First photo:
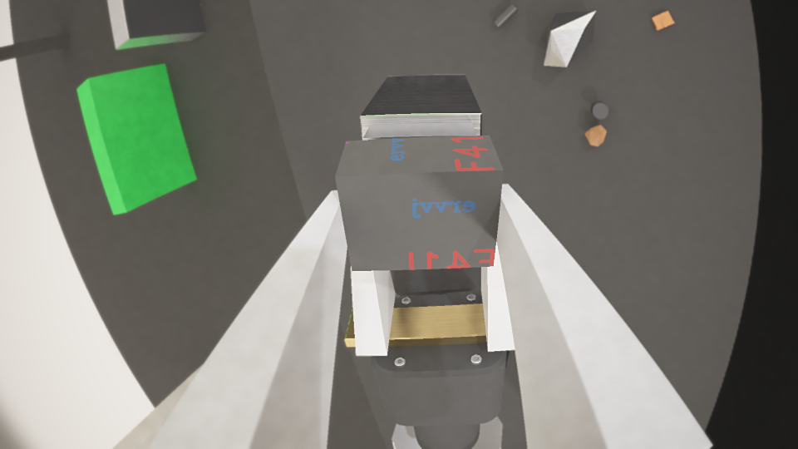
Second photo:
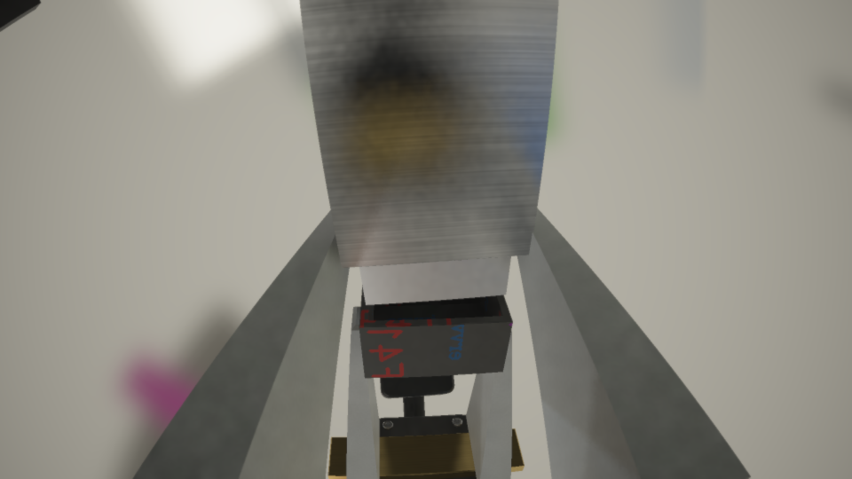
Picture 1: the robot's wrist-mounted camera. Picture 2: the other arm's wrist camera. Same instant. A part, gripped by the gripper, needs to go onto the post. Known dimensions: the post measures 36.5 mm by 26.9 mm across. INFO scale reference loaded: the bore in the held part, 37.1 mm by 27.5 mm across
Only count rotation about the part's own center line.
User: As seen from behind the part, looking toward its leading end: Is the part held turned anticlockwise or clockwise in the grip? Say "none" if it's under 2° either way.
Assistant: none

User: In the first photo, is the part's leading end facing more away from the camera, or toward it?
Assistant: away
